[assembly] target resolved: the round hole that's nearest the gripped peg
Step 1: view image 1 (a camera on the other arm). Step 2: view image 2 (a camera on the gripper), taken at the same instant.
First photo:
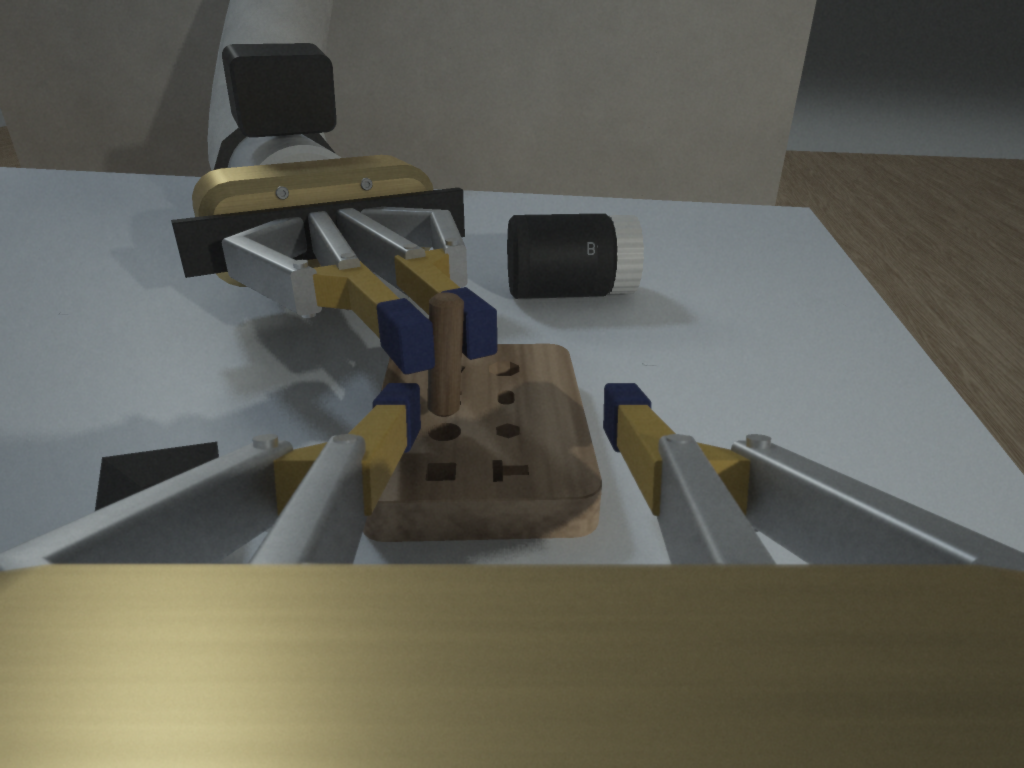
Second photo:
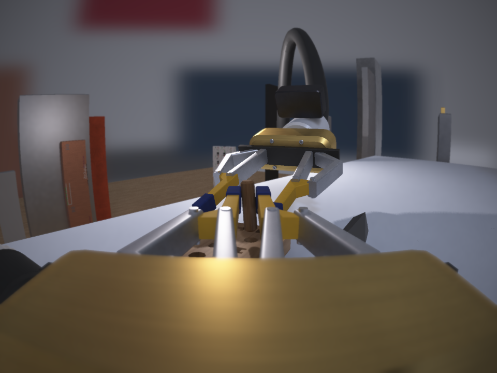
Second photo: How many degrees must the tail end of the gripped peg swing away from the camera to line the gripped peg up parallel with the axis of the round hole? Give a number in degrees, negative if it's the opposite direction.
-0.3
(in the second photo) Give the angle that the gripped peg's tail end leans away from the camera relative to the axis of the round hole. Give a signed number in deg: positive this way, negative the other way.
0.3
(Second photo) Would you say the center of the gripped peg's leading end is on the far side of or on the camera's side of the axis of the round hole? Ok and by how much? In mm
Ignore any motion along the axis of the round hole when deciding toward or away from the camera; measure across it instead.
0.0 mm
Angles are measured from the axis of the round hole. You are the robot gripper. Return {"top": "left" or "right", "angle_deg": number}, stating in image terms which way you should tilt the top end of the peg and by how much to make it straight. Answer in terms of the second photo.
{"top": "right", "angle_deg": 4.0}
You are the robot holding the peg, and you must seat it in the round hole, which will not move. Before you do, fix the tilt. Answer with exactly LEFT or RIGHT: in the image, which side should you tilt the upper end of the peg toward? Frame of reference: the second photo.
RIGHT
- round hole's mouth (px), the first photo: x=444, y=431
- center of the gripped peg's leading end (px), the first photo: x=443, y=411
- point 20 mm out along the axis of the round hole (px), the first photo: x=441, y=371
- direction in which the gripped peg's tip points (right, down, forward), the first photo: [-0.07, 0.88, 0.47]
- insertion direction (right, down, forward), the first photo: [-0.01, 0.87, 0.50]
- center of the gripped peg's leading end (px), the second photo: x=250, y=230
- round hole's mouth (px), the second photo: x=250, y=239
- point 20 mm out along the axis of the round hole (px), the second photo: x=250, y=212
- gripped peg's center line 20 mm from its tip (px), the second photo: x=248, y=202
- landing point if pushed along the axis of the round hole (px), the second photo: x=250, y=239
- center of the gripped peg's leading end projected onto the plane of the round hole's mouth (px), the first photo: x=444, y=431
